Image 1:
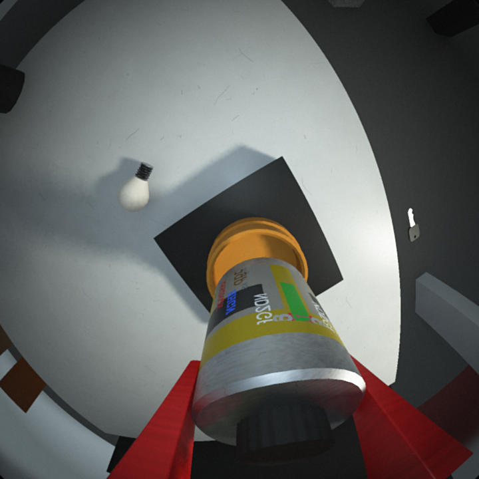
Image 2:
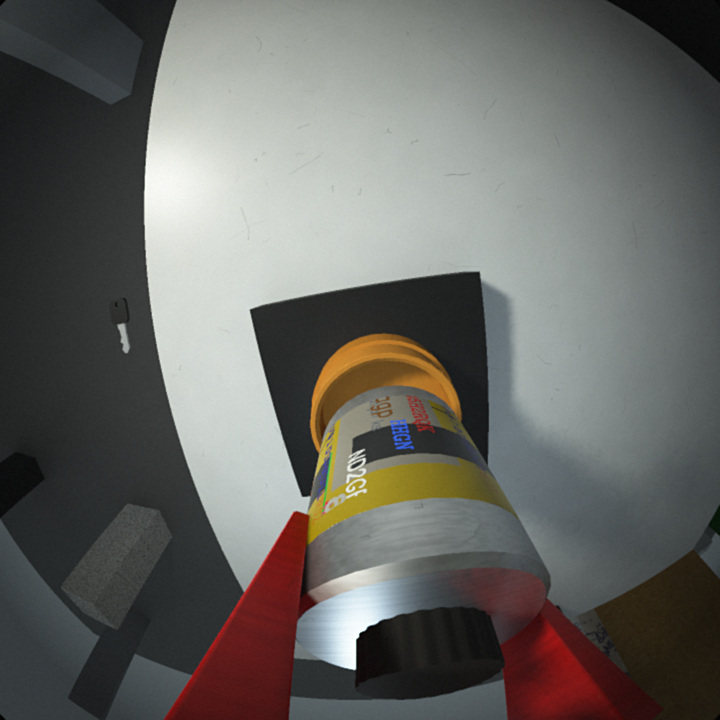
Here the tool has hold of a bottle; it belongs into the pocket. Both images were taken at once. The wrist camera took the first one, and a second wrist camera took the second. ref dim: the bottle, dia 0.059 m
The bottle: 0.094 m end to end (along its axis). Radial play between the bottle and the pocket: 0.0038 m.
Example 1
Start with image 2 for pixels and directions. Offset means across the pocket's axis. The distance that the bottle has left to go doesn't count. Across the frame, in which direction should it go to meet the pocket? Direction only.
left
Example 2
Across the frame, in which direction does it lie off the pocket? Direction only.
right
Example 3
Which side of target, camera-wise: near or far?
Near.
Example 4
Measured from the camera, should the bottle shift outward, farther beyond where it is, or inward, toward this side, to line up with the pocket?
Outward
